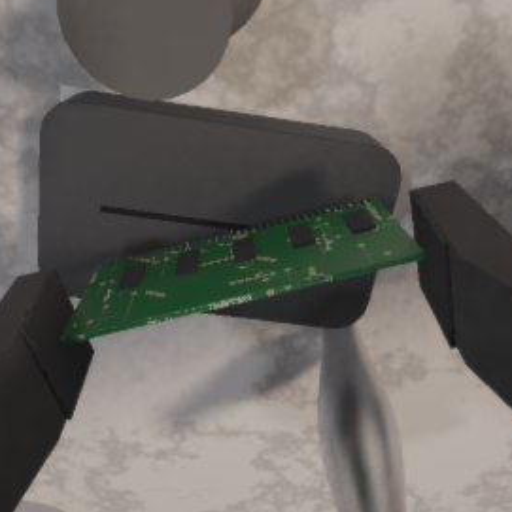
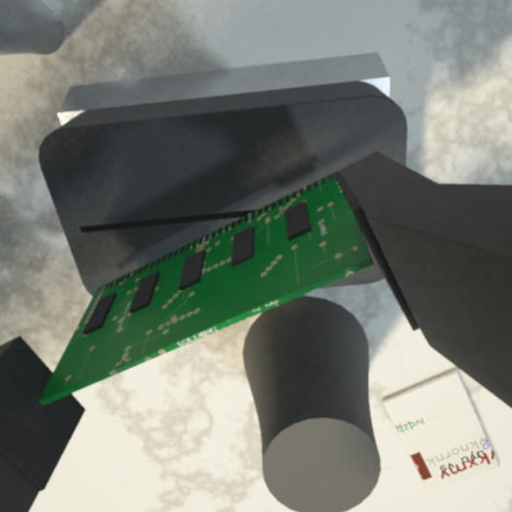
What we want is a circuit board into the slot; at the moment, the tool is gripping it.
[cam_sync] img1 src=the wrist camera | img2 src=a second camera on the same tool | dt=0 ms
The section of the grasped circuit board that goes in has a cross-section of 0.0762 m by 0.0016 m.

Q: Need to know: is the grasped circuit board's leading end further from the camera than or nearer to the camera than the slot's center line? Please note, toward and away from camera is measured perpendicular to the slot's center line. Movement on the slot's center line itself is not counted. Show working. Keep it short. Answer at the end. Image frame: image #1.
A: Image #1: leading end at [235, 233], slot at [235, 227]
Image #2: leading end at [210, 235], slot at [210, 217]
Let g be the gap along the axis, d the offset away from image #1's camera, and s the offset to the right in image #1
s ≈ -0.3 mm
In image #1 it looks 1.8 mm out along the axis: 0.35 g + 0.94 d = 1.8
In image #2 it looks 4.9 mm out along the axis: 0.44 g - 0.77 d + 0.46 s = 4.9
Solving: g = 9.0 mm, d = -1.4 mm
Answer: Nearer
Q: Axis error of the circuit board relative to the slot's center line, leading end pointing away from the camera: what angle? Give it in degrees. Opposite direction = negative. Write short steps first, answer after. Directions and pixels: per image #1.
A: Leading end at [235, 233]
30 mm back along its center line: [238, 278]
If it were straight, that would be at [236, 282]
The difference has a component of 3.8 px nearer to the camera
At about 4.09 px/mm, that's 3.8 / 4.09 = 0.9 mm
Its rear end leans asin(0.9 / 30) = 2° that way, so its leading end points further from the camera
Answer: 2
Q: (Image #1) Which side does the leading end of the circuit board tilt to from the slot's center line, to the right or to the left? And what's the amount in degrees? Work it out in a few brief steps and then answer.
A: Leading end at [235, 233]
30 mm back along its center line: [238, 278]
If it were straight, that would be at [236, 282]
The difference has a component of 1.7 px to the right
At about 4.53 px/mm, that's 1.7 / 4.53 = 0.4 mm
Its rear end leans asin(0.4 / 30) = 1° that way, so its leading end points to the left
Answer: Left, 1°
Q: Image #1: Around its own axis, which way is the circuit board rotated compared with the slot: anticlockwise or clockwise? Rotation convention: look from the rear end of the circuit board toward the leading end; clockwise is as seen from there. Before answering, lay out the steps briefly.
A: Across its leading end, its midline runs from [105, 265] to [368, 200]
Matched to the slot, that would run from [98, 215] to [366, 251]
So it's rolled about 23° anticlockwise
Answer: Anticlockwise
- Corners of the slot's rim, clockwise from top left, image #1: [104, 205], [363, 241], [362, 247], [104, 212]
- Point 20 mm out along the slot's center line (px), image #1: [236, 254]
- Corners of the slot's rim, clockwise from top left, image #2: [83, 226], [339, 201], [339, 207], [85, 232]
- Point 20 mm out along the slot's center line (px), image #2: [202, 251]
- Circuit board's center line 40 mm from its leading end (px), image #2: [189, 337]
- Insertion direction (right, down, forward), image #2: [-0.01, -0.50, 0.87]
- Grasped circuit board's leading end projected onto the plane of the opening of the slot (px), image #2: [213, 221]
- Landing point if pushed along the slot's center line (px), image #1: [234, 222]
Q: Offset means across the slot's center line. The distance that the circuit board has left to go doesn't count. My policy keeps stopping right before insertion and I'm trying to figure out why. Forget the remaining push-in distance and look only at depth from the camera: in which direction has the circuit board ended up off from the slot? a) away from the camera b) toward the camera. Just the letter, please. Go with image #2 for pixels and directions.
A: a
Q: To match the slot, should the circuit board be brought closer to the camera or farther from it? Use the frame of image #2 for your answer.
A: Closer
